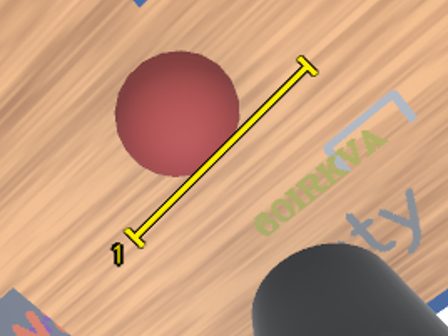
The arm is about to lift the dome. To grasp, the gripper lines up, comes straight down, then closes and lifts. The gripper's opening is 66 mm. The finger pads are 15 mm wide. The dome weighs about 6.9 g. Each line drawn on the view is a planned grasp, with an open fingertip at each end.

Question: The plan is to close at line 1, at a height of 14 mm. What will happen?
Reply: It slips out of the fingers as they lift.
